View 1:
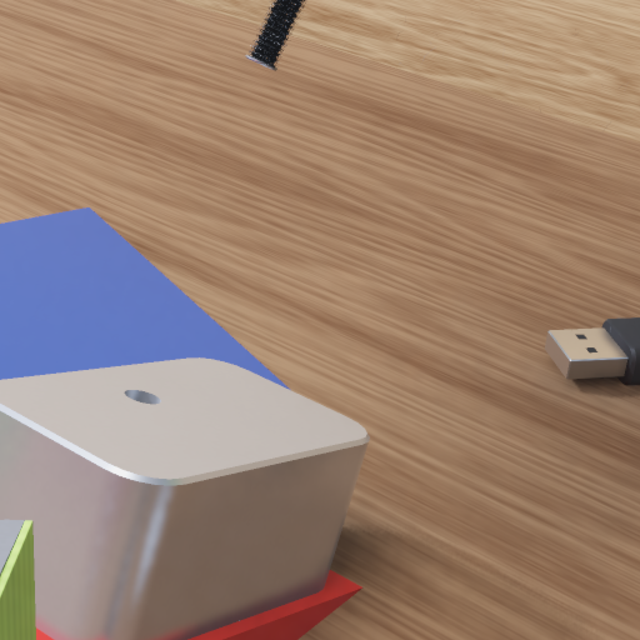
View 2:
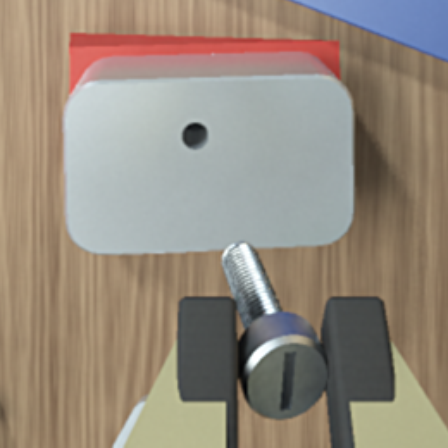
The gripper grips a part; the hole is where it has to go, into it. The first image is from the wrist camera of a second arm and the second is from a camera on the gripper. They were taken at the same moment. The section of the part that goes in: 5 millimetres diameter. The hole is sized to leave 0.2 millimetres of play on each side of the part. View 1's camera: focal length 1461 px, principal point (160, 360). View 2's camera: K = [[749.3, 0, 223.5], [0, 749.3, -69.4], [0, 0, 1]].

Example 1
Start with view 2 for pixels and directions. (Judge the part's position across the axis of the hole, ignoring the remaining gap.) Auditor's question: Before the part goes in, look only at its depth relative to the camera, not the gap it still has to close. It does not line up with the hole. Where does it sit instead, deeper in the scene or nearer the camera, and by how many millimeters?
Deeper in the scene, 2.2 mm
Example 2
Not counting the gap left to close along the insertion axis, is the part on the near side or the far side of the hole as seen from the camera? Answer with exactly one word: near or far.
far
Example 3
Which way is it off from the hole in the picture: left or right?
Right
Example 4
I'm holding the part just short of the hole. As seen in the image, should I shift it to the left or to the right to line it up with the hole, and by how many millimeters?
To the left, 4.8 mm
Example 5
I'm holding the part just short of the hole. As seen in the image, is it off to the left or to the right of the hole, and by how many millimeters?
To the right, 4.8 mm
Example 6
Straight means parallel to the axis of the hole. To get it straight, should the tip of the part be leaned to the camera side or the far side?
Lean it 7° to the far side.
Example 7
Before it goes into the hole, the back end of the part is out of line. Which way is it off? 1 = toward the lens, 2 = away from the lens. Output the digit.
2
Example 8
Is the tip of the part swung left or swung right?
It's swung left.
